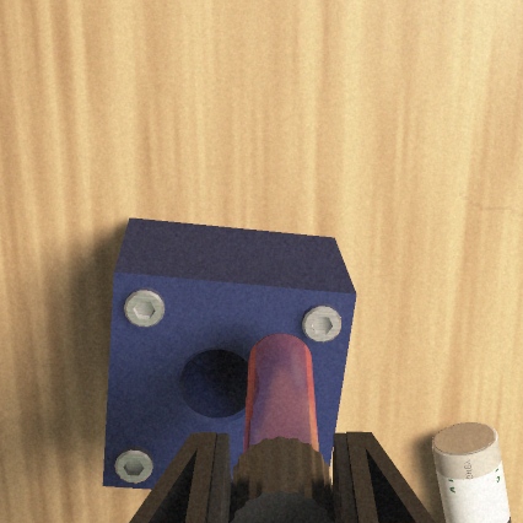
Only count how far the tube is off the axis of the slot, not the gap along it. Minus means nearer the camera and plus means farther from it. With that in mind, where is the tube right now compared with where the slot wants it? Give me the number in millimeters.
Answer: -9.7 mm
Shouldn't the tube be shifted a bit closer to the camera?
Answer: No
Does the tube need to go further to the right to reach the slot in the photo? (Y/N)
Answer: N
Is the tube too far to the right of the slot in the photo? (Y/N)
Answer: Y
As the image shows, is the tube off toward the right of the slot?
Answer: Yes
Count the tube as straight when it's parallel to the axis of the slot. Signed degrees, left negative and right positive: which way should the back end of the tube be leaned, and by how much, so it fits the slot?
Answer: +3°
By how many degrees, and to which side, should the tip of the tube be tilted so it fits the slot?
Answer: 3° to the left
